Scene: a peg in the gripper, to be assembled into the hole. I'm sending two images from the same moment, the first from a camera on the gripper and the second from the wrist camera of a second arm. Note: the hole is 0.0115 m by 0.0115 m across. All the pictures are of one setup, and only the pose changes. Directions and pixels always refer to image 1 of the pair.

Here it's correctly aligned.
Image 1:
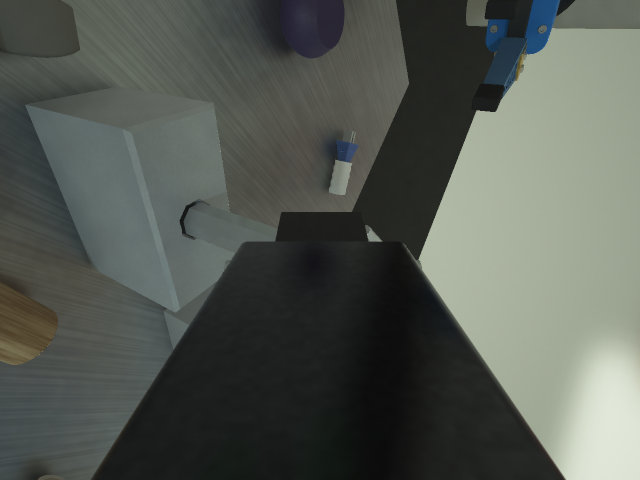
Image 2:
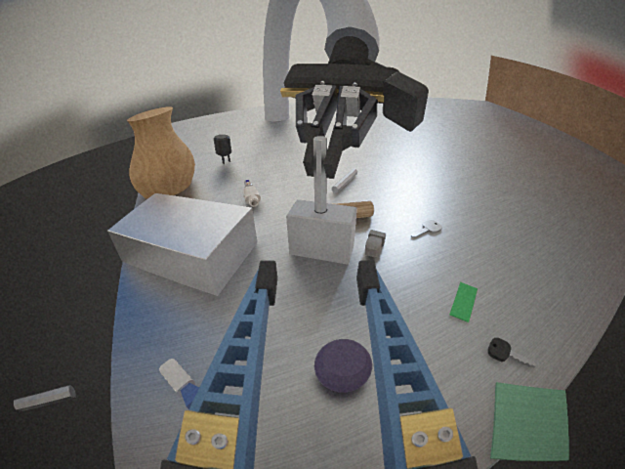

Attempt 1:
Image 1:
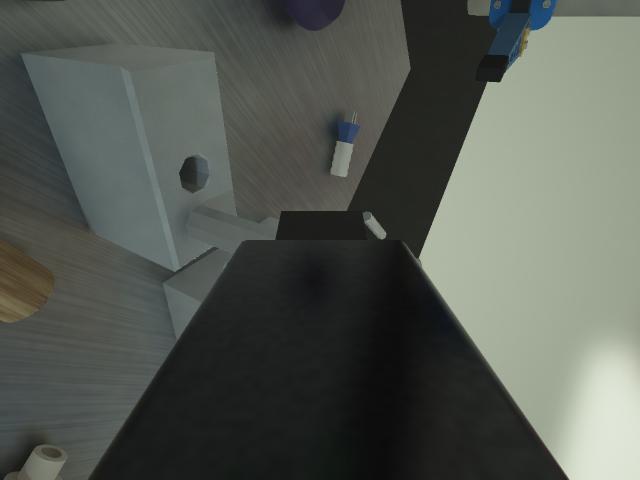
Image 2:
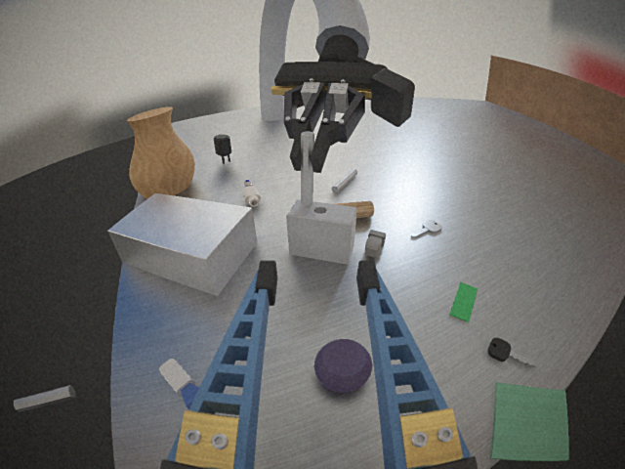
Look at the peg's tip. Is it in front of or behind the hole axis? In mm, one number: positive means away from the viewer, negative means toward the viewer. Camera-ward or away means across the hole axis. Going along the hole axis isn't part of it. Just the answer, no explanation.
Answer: +6
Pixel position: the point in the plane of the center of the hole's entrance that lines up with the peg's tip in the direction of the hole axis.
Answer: (194, 221)

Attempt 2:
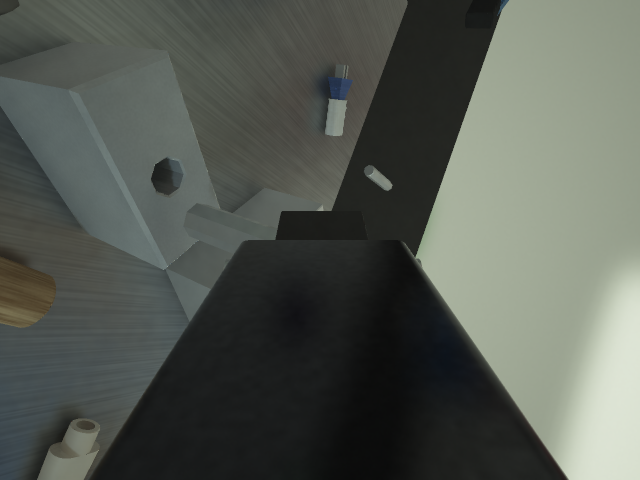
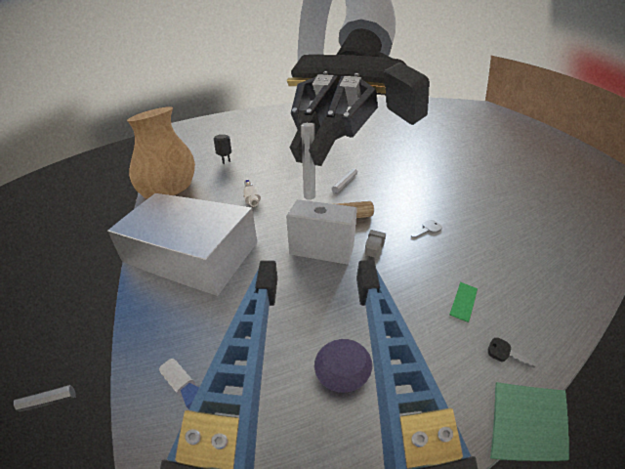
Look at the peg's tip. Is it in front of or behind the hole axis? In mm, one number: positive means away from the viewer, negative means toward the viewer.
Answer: +6
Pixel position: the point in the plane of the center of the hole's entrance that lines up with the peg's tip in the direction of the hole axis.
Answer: (174, 211)

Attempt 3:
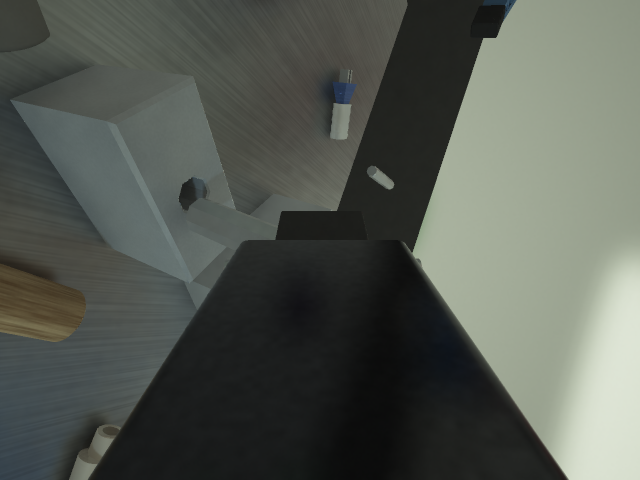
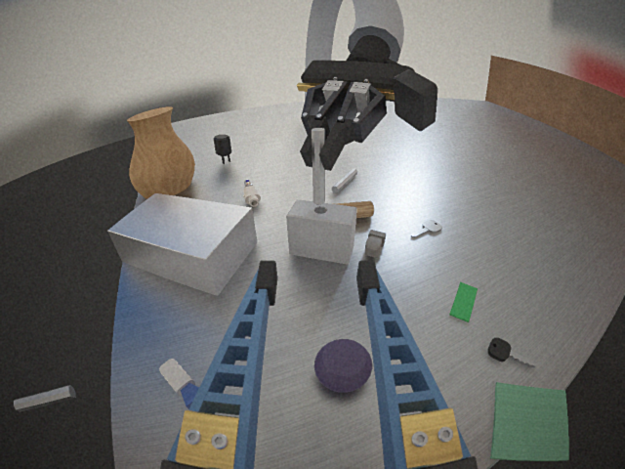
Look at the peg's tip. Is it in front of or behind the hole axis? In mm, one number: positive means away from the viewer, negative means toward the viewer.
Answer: -1
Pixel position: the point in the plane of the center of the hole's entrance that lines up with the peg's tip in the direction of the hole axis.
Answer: (187, 210)

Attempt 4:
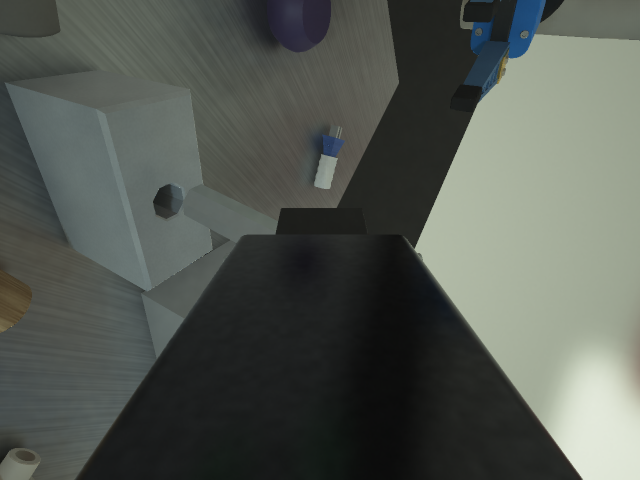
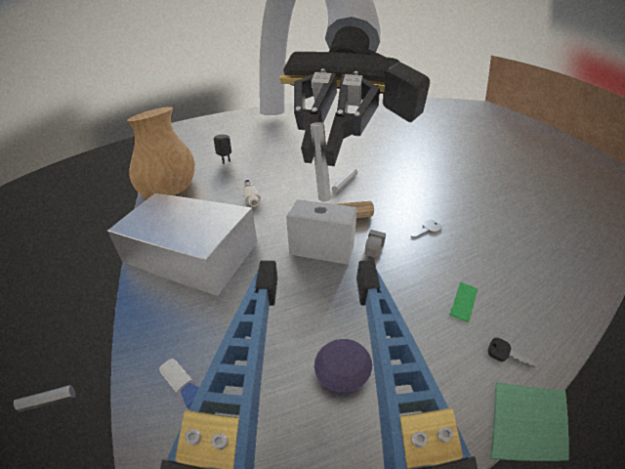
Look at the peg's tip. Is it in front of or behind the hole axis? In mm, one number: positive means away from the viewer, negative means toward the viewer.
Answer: -2
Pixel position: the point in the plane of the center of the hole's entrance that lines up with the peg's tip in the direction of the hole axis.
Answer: (168, 190)
